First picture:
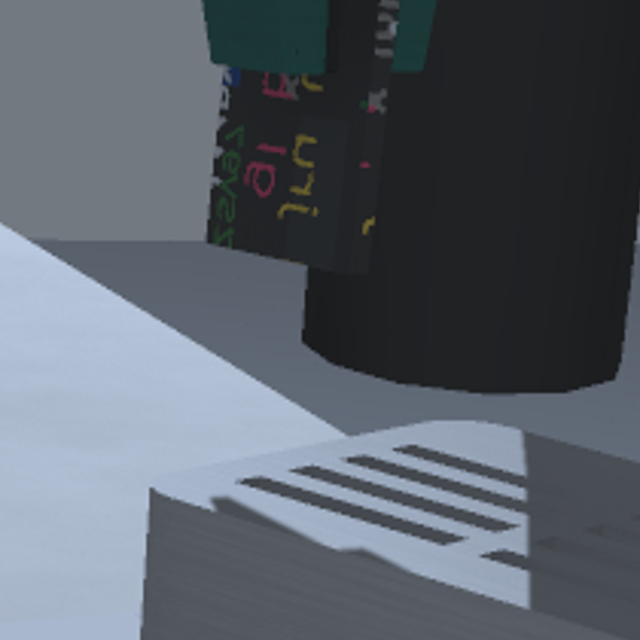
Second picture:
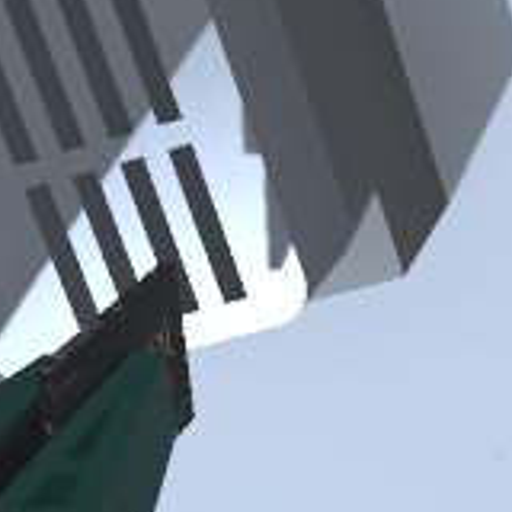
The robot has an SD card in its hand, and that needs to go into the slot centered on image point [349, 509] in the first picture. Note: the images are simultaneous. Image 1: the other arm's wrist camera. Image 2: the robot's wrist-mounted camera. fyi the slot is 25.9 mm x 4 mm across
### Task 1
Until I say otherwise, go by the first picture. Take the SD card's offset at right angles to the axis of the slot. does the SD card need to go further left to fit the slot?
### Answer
no
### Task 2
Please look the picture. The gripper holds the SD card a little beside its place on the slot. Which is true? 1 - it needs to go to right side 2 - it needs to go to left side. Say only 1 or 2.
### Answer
1
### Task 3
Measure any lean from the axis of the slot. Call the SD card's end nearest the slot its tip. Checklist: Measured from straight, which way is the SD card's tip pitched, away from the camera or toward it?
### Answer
The tip is pitched 7° toward the camera.
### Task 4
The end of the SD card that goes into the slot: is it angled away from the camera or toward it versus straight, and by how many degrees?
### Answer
Toward the camera, 7°
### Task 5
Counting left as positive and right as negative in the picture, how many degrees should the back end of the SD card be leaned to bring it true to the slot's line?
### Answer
2°
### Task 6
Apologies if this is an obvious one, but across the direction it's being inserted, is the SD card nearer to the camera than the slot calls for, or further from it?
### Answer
further
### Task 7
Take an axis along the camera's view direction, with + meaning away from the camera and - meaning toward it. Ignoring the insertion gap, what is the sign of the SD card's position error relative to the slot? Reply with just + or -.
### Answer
+
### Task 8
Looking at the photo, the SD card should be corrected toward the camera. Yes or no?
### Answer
Yes
